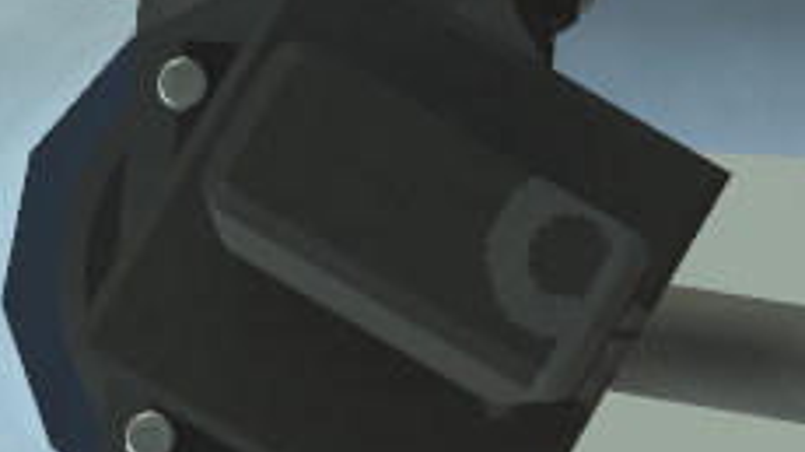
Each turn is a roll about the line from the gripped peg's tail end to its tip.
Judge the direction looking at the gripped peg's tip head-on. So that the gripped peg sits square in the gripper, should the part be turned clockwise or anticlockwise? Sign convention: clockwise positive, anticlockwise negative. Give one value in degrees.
-25
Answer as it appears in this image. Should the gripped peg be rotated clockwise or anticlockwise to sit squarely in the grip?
Anticlockwise
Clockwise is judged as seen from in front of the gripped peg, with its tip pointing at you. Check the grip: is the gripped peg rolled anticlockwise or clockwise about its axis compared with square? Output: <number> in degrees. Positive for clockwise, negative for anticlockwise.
+25
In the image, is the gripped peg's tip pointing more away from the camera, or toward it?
Toward
